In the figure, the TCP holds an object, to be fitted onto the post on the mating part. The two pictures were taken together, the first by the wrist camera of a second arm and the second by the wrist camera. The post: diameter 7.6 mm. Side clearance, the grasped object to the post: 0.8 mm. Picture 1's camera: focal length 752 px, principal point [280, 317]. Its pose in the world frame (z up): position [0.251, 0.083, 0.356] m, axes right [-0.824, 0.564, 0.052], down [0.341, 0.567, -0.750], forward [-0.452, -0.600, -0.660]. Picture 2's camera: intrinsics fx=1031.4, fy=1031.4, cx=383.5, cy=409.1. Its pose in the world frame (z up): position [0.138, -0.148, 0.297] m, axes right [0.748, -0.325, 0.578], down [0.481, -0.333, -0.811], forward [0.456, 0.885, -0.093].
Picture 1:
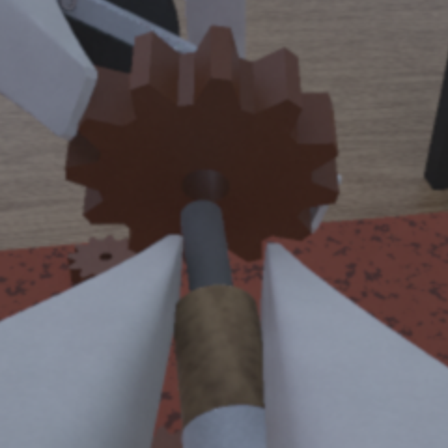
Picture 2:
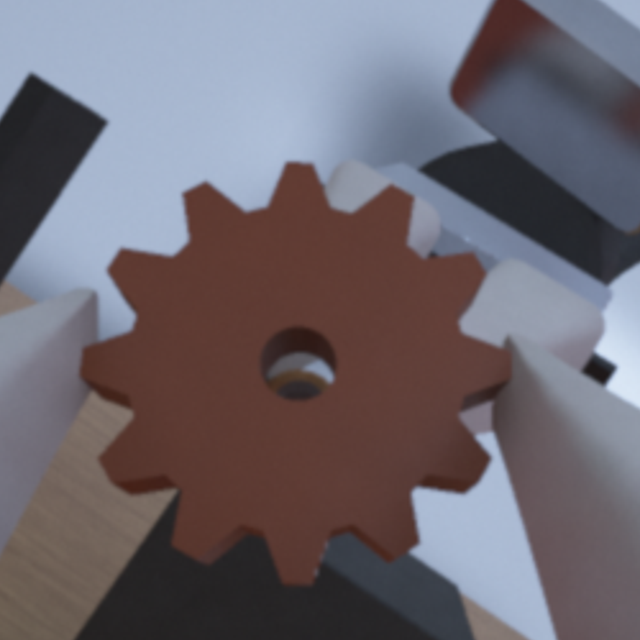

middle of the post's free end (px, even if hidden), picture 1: [200, 210]
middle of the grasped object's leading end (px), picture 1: [205, 186]
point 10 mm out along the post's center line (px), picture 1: [195, 174]
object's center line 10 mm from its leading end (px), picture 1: [206, 147]
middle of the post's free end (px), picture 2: [299, 407]
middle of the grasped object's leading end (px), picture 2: [300, 387]
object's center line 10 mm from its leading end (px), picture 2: [298, 369]
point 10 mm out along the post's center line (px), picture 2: [300, 404]
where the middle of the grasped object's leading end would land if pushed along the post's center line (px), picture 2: [299, 389]
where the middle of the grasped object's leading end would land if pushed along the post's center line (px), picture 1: [207, 201]
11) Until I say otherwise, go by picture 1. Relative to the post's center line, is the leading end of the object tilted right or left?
left
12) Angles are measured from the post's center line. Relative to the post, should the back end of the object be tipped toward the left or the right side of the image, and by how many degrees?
Toward the left side, 7 degrees
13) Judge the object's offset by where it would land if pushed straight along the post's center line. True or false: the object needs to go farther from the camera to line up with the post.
True
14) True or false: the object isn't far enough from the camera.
True
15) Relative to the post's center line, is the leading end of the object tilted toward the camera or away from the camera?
away
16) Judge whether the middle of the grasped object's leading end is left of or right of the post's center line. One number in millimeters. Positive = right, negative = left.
+1.6
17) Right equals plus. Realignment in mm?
-1.6 mm
